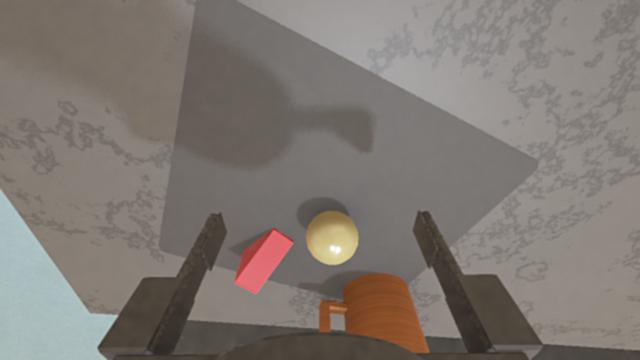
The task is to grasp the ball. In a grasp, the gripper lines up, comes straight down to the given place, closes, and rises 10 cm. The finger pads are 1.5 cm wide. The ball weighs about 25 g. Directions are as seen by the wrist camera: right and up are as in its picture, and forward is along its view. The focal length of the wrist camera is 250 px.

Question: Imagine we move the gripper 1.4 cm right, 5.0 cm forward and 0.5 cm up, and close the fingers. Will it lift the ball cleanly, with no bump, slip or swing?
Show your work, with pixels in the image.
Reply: Open fingertips: [268, 205] and [407, 203]
Their height above the table: 2.2 cm
Way in: clear.
Between the pads: nothing. They close 0.6 cm to the side of it.
Answer: No.

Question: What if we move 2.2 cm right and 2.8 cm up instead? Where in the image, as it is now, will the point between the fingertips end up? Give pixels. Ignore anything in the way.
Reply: [359, 171]

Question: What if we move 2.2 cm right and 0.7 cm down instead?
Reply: [360, 234]
